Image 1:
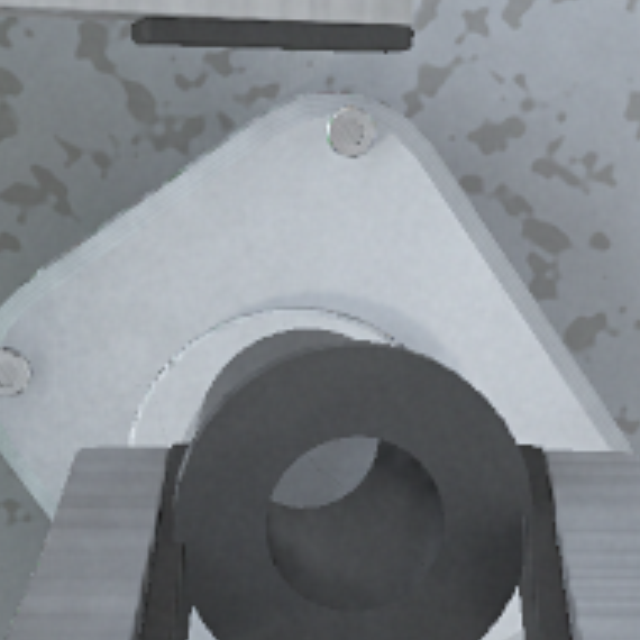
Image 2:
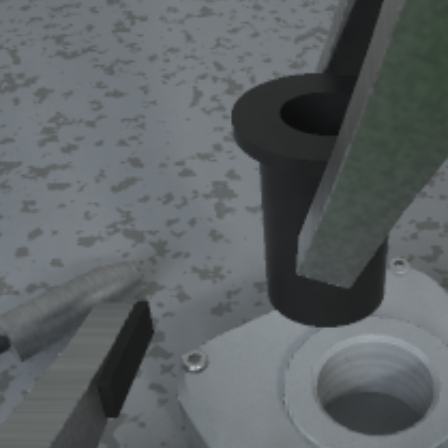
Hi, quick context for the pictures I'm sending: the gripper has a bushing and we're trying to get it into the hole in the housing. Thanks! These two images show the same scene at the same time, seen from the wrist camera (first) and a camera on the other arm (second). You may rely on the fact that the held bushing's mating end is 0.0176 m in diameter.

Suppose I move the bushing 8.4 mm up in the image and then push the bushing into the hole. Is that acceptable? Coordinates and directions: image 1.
No. That move goes the wrong way. Tilt the bushing's rear end 5° left, pivoting on its tip. Shift the bushing 8.4 mm down in the image. Then slide it straight in.
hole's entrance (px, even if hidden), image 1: [295, 478]
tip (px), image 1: [306, 436]
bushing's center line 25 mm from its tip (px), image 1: [348, 513]
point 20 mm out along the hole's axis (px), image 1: [300, 532]
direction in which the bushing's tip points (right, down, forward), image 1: [-0.13, -0.22, 0.97]
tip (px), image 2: [326, 288]
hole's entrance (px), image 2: [375, 382]
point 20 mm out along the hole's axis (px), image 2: [381, 298]
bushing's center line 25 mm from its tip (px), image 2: [326, 135]
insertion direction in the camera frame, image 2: [-0.03, 0.69, 0.72]
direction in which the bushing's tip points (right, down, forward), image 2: [-0.04, 0.75, 0.66]
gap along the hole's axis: 21.7 mm
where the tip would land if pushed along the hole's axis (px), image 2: [326, 379]
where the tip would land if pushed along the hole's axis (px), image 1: [299, 388]
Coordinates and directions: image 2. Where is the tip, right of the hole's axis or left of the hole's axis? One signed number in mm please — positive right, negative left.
-8.4
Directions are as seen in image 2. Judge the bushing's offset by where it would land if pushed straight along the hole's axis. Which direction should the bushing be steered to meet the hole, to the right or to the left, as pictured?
It should be steered to the right.
